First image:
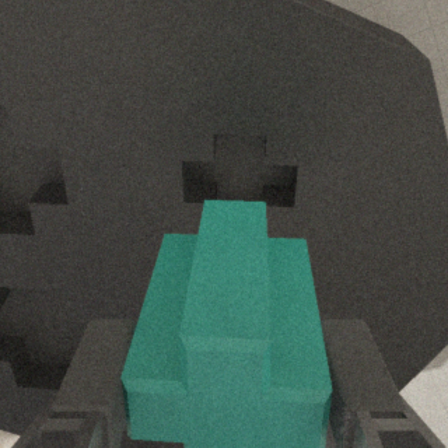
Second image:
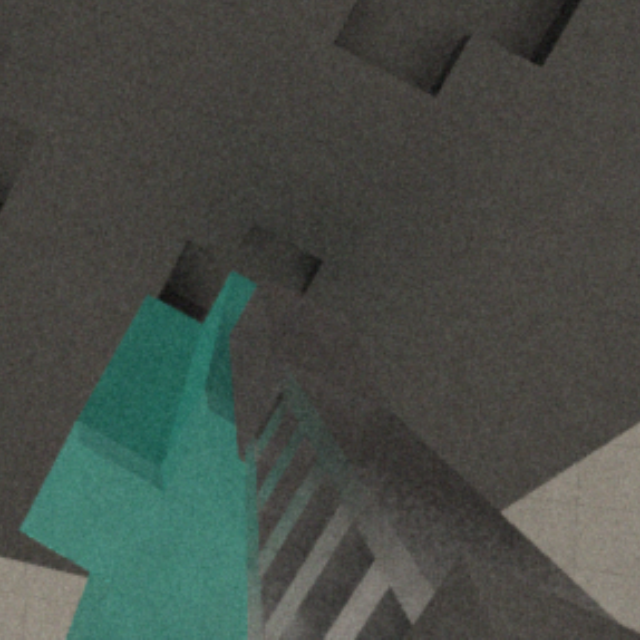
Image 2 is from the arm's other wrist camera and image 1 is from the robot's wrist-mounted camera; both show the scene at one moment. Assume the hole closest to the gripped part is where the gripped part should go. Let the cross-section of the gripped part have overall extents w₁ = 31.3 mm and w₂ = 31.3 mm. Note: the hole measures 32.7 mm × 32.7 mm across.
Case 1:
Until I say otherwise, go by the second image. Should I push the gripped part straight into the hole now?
No. Tilt the gripped part's rear end 4° left, pivoting on its leading end. Then push it straight in.
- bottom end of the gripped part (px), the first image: (234, 256)
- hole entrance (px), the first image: (238, 184)
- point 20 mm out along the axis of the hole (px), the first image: (235, 231)
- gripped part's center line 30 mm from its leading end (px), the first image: (227, 376)
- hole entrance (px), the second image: (246, 316)
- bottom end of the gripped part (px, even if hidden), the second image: (222, 380)
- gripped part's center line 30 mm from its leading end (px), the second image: (198, 514)
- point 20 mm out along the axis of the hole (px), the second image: (231, 358)
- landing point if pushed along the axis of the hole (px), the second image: (246, 316)
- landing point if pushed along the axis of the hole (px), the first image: (239, 184)
